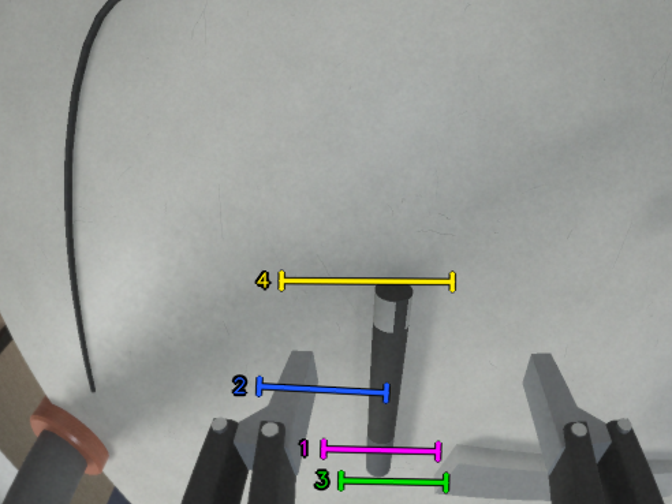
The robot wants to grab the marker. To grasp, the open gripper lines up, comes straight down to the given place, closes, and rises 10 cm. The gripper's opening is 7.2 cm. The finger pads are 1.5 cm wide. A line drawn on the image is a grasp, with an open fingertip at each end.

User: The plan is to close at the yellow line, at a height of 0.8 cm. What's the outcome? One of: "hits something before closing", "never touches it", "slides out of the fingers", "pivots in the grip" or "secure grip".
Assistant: secure grip
